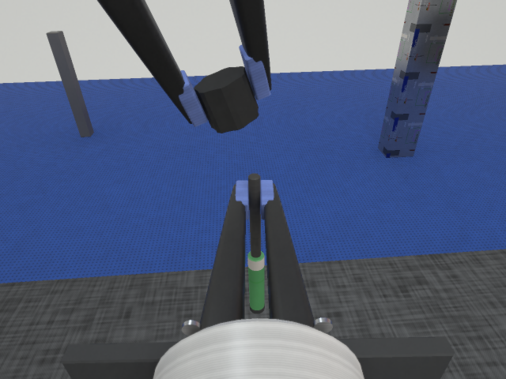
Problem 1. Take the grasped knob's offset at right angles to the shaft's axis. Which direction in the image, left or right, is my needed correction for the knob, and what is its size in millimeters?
Right, 7.9 mm
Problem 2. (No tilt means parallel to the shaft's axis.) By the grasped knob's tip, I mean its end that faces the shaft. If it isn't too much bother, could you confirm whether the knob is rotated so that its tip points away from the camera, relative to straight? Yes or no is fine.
Yes
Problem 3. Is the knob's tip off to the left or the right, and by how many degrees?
The right, 18°
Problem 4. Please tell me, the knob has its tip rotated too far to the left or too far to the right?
Too far to the right.
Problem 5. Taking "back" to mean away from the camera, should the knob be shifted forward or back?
forward
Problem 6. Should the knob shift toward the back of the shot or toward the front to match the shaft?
Toward the front
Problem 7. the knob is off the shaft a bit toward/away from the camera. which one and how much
away, 5.8 mm
